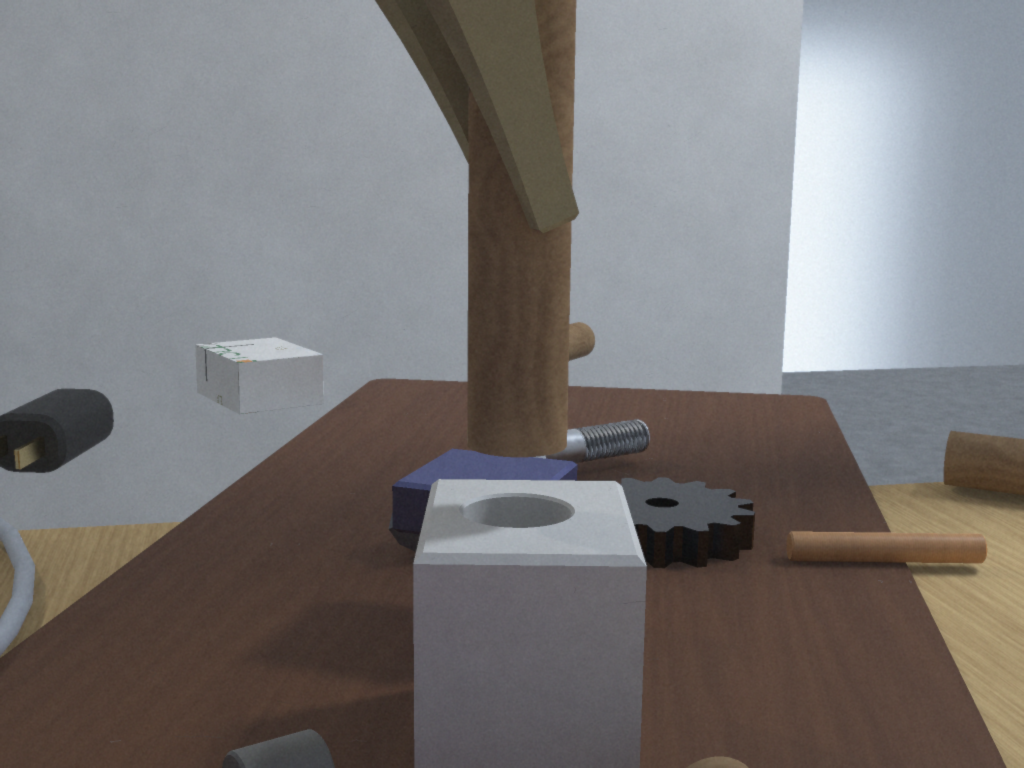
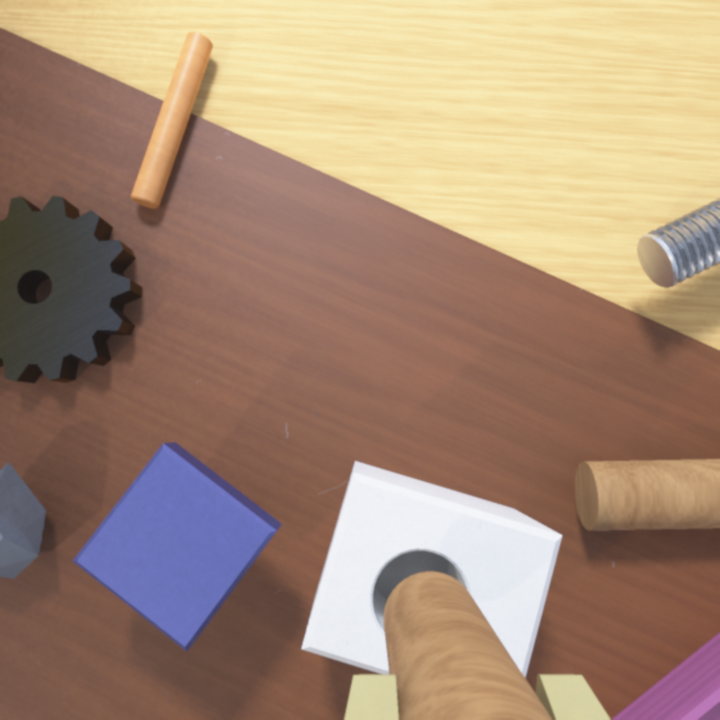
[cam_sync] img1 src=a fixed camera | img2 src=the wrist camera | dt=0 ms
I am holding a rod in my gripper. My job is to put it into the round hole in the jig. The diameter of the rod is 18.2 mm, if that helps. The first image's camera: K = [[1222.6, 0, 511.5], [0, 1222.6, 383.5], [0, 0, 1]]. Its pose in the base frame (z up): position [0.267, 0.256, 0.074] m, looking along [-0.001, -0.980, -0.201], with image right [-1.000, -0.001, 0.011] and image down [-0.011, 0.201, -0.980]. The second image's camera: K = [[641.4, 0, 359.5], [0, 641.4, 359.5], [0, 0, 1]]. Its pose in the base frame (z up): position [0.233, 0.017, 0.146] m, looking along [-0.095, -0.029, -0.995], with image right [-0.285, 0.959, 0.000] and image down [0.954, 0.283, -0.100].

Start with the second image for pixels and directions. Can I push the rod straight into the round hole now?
Yes. It's lined up and straight, so push it straight in.
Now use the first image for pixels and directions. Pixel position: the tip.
[517, 444]
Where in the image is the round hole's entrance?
[517, 509]
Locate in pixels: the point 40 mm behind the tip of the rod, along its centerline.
[519, 223]
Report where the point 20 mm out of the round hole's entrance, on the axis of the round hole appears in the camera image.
[518, 403]
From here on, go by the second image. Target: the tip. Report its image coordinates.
[430, 620]
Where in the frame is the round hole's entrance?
[420, 600]
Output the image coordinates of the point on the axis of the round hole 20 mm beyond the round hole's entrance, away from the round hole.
[431, 630]
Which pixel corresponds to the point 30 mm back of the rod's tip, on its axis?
[453, 683]
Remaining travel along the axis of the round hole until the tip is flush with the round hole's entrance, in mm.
12.6 mm
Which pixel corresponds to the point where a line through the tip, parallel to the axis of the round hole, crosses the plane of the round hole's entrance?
[424, 602]
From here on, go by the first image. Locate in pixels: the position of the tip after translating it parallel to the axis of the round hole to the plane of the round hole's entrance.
[516, 510]
